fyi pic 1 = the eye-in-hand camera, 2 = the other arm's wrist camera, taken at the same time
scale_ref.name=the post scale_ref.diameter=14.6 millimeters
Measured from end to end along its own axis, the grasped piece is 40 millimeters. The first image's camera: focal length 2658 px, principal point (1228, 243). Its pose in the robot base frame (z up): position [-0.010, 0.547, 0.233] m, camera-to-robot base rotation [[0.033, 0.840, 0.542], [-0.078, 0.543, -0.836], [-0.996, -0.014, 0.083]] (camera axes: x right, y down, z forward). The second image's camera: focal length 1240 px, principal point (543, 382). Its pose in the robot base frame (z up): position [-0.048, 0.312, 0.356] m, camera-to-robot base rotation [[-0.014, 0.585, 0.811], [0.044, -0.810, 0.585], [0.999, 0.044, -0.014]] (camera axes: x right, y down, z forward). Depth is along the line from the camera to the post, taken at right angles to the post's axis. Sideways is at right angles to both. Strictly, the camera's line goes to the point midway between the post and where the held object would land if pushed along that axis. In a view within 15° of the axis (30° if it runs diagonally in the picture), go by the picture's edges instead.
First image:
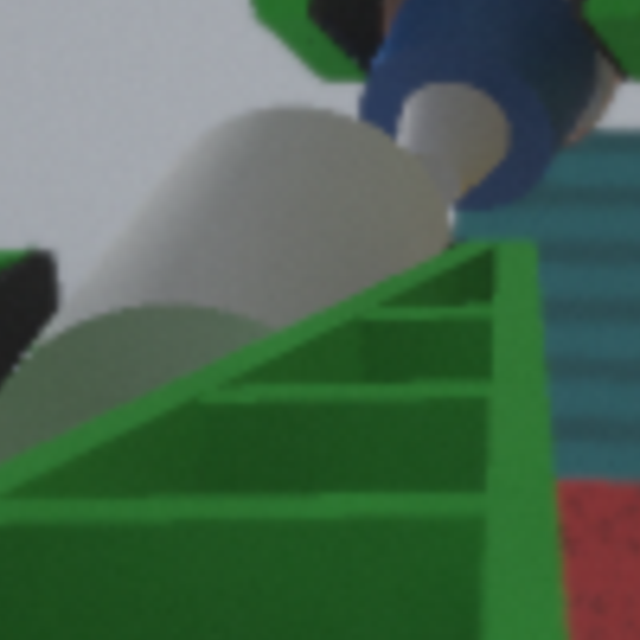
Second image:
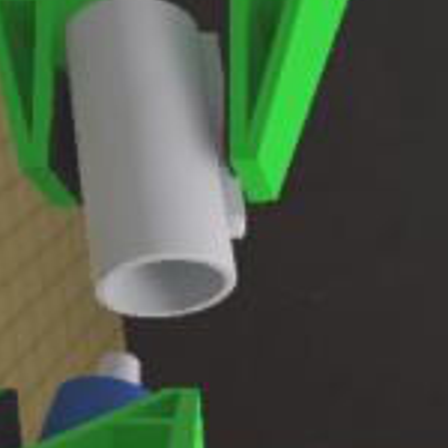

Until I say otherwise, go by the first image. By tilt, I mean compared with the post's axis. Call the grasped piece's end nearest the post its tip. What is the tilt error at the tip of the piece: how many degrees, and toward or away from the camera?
20° away from the camera

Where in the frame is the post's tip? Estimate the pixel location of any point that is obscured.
(426, 182)

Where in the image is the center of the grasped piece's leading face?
(301, 247)

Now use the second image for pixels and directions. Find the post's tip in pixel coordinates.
(121, 362)

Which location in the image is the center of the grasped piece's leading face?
(166, 287)

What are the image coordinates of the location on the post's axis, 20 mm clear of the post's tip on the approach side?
(150, 245)

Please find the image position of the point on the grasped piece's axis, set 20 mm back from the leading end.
(148, 156)

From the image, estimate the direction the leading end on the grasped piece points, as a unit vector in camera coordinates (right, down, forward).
[0.22, 0.92, -0.33]

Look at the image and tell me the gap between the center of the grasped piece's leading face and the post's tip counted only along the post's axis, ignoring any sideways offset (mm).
10.8

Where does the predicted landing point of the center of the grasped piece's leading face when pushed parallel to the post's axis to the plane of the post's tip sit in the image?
(150, 353)

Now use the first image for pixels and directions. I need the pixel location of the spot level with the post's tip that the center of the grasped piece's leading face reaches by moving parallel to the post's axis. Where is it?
(355, 157)

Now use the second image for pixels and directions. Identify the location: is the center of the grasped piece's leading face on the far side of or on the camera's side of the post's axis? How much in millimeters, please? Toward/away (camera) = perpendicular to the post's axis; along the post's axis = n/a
3.4 mm to the camera's side

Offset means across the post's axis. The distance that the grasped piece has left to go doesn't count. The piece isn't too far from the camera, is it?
No, it isn't.
